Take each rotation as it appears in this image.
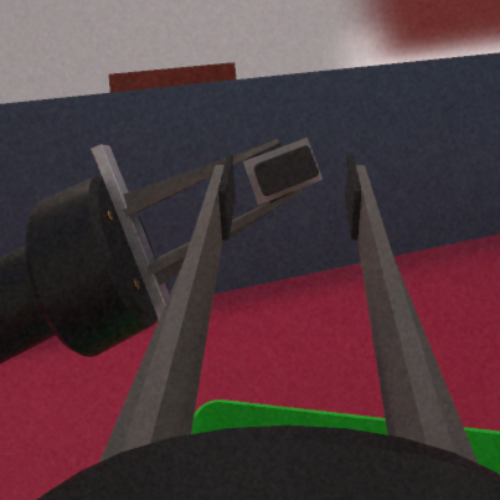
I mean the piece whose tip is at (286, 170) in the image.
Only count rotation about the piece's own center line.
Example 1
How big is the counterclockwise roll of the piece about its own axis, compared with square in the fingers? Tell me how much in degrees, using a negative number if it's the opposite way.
-5
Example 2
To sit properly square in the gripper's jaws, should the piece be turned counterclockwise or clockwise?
Counterclockwise
